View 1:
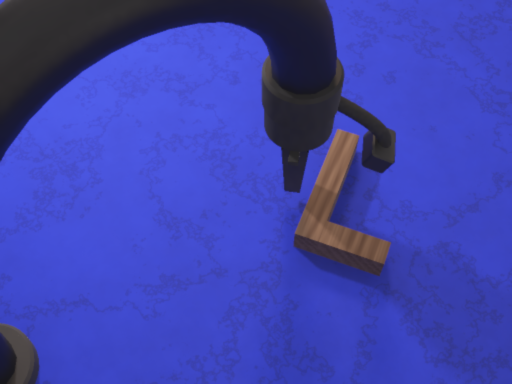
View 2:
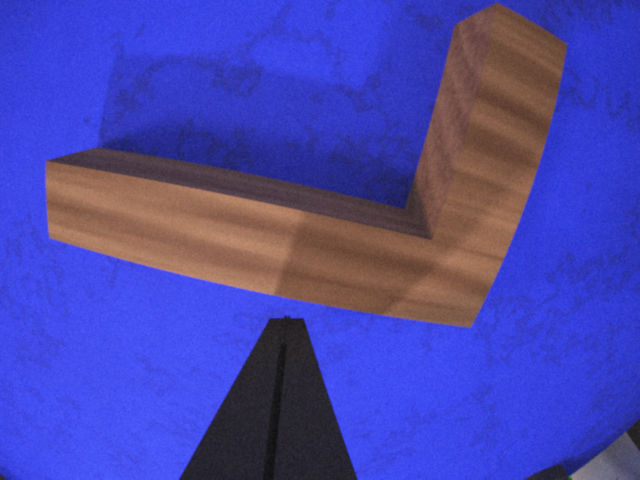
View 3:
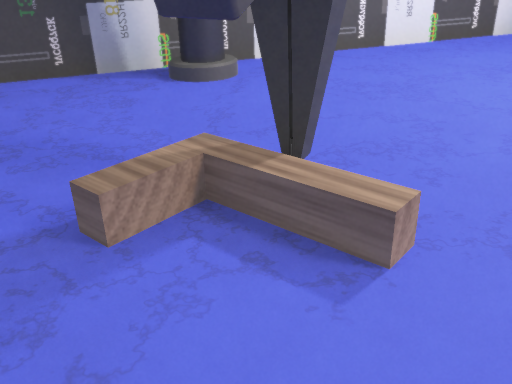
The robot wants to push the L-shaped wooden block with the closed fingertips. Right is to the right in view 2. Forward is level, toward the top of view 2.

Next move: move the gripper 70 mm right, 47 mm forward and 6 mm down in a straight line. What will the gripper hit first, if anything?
The L-shaped wooden block
